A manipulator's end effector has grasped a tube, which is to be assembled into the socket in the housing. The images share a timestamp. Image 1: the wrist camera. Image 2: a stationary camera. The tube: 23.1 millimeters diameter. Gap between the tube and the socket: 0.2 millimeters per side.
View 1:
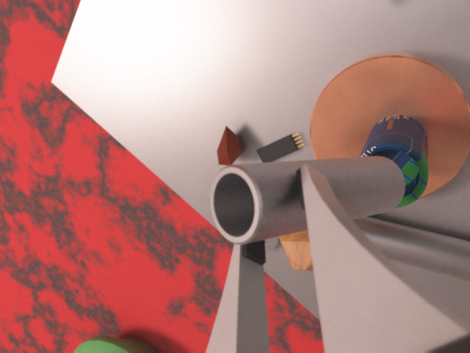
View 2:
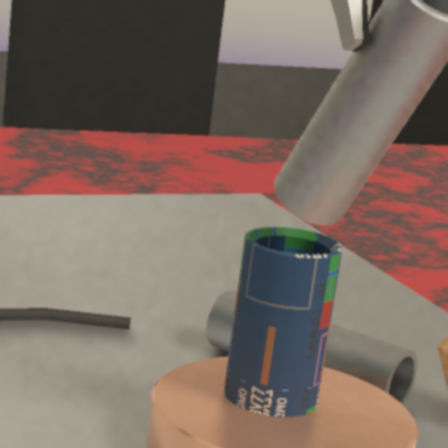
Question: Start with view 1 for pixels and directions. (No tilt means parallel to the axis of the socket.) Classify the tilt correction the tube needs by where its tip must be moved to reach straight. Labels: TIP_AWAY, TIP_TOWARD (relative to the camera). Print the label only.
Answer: TIP_TOWARD

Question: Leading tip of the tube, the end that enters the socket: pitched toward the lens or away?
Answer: Away

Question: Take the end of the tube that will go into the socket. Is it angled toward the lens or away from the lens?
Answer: Away from the lens

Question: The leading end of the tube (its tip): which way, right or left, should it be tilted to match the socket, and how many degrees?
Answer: Left, 28°

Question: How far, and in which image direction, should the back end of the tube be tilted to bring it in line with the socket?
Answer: 28° to the right

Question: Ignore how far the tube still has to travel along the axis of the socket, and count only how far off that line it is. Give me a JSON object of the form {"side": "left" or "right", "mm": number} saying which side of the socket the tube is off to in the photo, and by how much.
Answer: {"side": "left", "mm": 4}

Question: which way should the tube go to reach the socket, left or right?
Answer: right

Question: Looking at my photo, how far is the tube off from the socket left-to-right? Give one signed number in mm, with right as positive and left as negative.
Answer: -4 mm

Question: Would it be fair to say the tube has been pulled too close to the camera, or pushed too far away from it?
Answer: pulled

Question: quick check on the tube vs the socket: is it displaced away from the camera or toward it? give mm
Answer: toward the camera, 2 mm

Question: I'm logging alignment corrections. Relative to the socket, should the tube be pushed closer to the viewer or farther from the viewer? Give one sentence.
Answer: It should be pushed farther from the viewer.
